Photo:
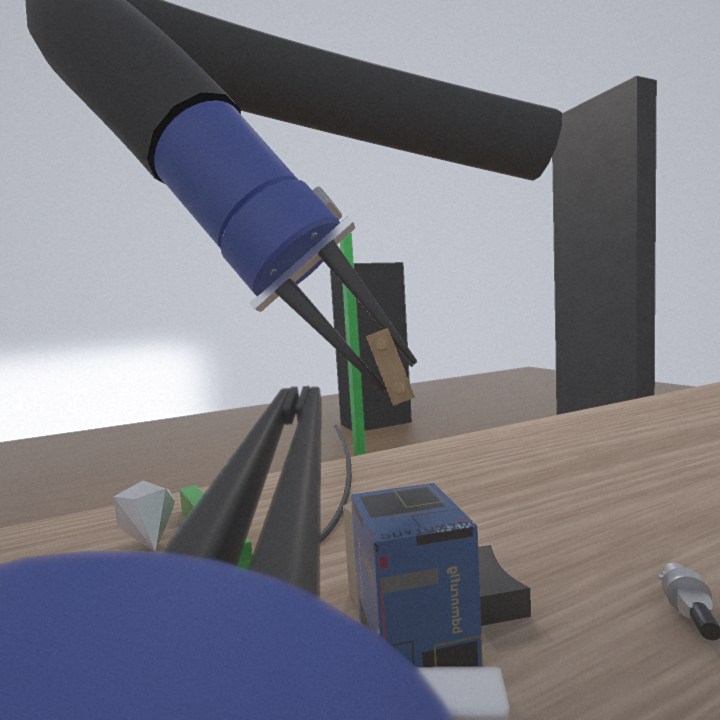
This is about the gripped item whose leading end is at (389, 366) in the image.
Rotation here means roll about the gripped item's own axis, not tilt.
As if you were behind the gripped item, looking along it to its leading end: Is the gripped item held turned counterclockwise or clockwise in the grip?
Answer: counterclockwise

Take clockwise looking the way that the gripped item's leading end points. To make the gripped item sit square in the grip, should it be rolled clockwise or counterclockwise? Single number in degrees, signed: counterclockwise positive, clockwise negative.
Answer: -19.4

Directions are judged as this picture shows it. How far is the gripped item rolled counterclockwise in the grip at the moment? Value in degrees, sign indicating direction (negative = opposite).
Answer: -19.4

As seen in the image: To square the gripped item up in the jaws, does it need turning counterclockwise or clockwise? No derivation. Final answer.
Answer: counterclockwise
